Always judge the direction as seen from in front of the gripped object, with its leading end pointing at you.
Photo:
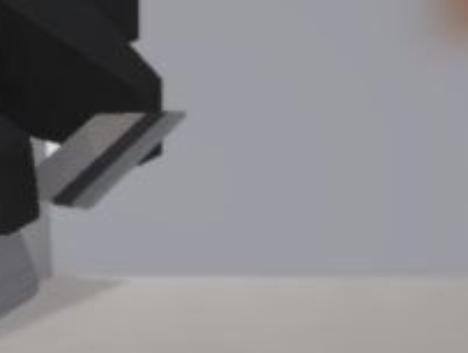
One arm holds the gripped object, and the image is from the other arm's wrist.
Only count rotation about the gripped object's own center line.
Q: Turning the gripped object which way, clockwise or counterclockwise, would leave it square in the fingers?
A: Clockwise
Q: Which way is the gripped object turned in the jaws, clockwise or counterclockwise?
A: Counterclockwise
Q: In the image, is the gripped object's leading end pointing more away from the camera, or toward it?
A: Toward
